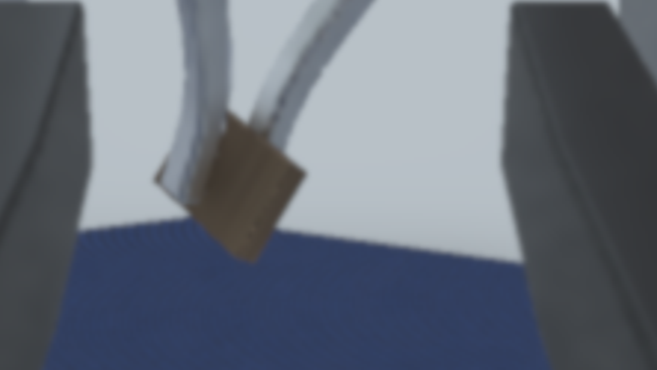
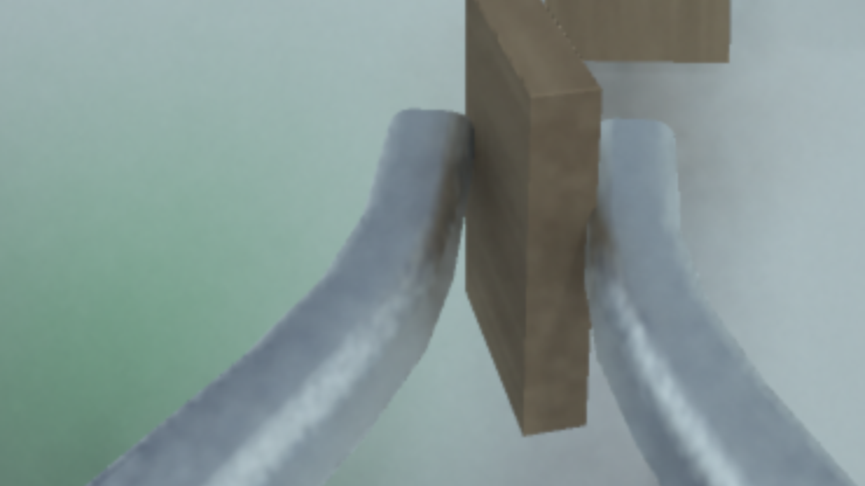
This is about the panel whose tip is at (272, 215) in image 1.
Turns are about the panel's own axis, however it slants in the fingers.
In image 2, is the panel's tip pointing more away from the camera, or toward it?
Away
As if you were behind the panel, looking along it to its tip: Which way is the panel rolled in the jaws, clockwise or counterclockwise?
Counterclockwise
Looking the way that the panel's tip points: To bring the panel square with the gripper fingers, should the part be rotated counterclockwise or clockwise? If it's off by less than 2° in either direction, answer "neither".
Clockwise
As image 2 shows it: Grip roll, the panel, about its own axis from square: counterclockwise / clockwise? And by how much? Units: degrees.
Counterclockwise, 19°
